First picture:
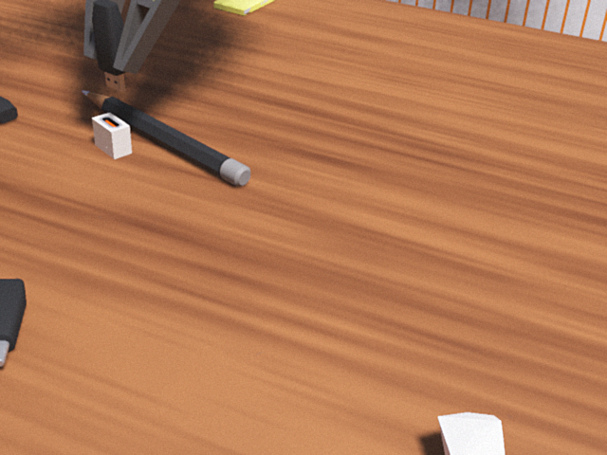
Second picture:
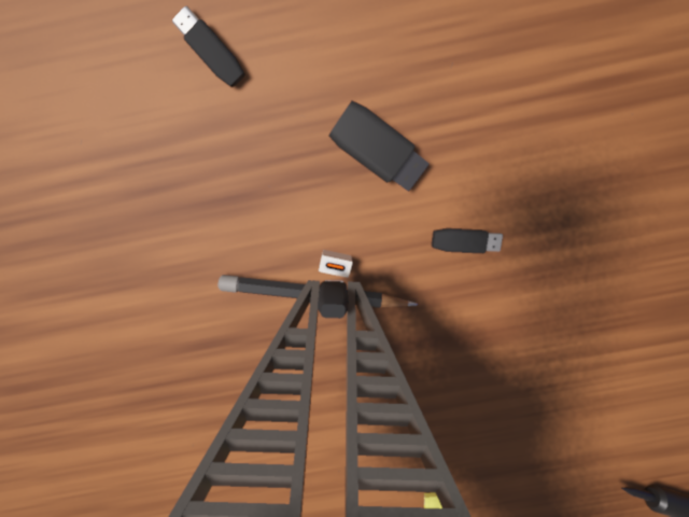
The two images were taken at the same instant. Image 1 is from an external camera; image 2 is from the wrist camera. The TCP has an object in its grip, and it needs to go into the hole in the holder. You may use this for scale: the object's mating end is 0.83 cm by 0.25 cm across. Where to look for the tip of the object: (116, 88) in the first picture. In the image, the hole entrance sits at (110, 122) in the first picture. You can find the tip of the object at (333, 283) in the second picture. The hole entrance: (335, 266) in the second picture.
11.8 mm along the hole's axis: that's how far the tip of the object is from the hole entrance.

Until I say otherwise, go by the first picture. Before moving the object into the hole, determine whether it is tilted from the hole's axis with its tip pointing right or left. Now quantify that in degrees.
right, 1.7°
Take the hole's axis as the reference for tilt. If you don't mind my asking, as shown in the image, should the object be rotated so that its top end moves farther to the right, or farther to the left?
Its top end should move 1.7° farther to the right.
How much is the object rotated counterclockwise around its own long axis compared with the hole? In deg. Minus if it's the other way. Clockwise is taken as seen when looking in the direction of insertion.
10.0
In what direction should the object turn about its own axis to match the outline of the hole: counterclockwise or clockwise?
clockwise
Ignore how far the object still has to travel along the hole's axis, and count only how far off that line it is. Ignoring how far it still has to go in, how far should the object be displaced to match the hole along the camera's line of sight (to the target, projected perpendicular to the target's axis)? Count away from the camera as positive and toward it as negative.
-1.7 mm
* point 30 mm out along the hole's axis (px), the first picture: (102, 40)
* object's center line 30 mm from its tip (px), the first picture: (105, 3)
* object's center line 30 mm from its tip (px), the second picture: (332, 311)
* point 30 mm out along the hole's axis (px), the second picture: (334, 291)
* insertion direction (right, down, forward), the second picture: [-0.02, -0.27, 0.96]
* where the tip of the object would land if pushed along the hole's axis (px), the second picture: (333, 274)
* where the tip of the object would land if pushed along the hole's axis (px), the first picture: (119, 119)
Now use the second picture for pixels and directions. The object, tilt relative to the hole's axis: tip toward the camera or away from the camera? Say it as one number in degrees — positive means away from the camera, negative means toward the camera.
2.1
